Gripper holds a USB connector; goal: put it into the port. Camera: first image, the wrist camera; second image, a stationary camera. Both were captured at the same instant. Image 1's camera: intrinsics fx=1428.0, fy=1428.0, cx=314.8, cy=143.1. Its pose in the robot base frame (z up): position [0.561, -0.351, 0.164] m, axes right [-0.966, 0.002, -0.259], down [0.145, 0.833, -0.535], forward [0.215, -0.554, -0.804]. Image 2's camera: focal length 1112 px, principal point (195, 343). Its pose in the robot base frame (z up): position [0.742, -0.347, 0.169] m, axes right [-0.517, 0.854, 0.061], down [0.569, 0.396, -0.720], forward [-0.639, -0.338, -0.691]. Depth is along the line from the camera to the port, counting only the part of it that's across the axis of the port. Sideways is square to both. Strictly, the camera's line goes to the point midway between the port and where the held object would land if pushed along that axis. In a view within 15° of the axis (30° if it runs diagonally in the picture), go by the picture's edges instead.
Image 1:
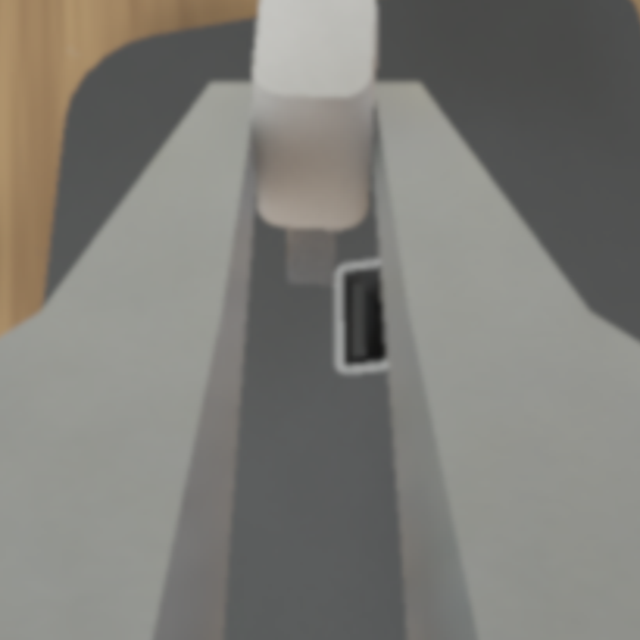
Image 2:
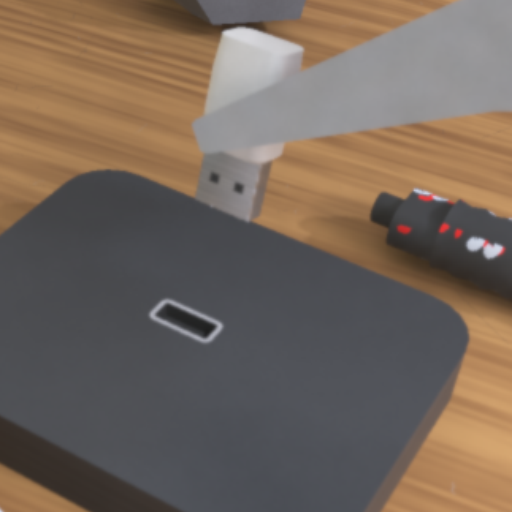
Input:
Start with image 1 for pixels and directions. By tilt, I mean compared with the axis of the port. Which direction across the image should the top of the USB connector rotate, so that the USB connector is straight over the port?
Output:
Left
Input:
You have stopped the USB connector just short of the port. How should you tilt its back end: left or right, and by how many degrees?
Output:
Left, 14°
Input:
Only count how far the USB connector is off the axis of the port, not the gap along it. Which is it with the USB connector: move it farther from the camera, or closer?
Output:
Move it farther from the camera, 6.1 mm.
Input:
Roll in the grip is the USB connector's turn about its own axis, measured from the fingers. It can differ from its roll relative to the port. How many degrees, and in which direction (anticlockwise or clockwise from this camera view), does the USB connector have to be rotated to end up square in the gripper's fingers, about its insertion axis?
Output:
3°, anticlockwise
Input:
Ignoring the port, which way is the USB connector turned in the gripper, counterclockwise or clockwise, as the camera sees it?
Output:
It's turned clockwise in the gripper.
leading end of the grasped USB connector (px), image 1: (315, 232)
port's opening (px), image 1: (364, 315)
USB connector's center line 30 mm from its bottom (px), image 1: (315, 44)
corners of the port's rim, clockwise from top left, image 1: (342, 271), (384, 265), (387, 362), (343, 367)
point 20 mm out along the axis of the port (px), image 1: (320, 234)
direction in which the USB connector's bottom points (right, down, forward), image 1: [0.00, 0.56, 0.83]
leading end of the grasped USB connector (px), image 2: (226, 208)
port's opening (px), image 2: (186, 320)
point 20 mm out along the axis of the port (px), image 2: (191, 244)
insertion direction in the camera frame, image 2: [-0.06, 0.72, 0.69]
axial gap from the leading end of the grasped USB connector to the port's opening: 30.0 mm
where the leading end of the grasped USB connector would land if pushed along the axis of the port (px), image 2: (214, 325)
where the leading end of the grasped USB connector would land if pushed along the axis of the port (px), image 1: (382, 357)
